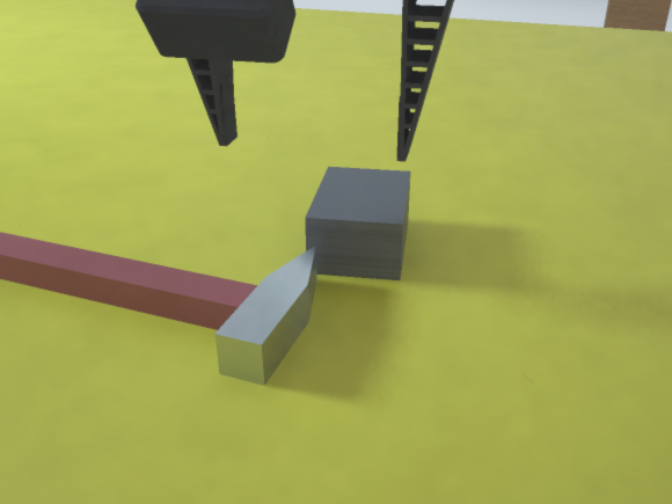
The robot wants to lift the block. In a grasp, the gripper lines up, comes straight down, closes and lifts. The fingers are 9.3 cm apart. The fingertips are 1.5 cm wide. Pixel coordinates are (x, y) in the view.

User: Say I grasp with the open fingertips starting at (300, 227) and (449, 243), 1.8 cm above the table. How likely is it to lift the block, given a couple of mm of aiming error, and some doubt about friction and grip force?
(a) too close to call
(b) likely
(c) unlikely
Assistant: b
